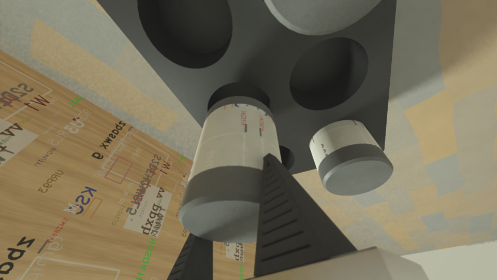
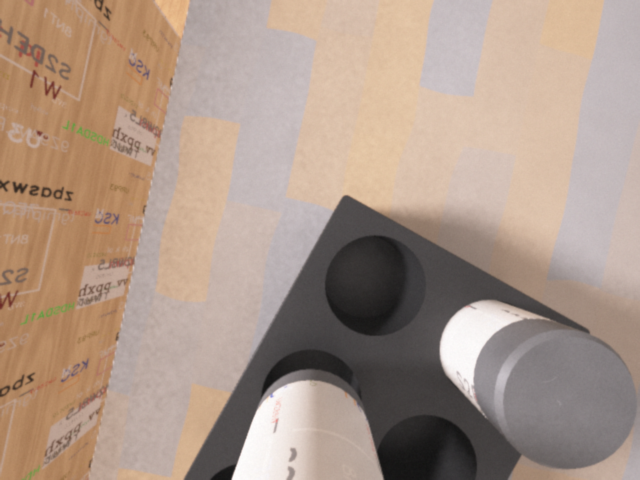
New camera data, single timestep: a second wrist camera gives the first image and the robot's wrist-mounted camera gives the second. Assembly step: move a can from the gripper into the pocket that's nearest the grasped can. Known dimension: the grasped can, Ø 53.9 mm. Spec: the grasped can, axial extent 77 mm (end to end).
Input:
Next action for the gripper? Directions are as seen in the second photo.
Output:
It's lined up and straight, so push it straight in.
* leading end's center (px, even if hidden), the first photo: (240, 125)
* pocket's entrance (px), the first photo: (240, 112)
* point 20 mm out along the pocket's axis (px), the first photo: (239, 127)
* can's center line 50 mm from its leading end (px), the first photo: (237, 178)
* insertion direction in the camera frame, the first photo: [0.00, -0.69, 0.72]
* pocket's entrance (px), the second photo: (311, 399)
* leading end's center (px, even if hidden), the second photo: (311, 422)
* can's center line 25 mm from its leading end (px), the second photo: (309, 468)
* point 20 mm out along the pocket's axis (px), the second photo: (309, 426)
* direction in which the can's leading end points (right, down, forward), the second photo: [0.01, 0.00, 1.00]
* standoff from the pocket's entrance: 17 mm
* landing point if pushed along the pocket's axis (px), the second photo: (311, 400)
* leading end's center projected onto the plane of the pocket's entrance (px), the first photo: (240, 112)
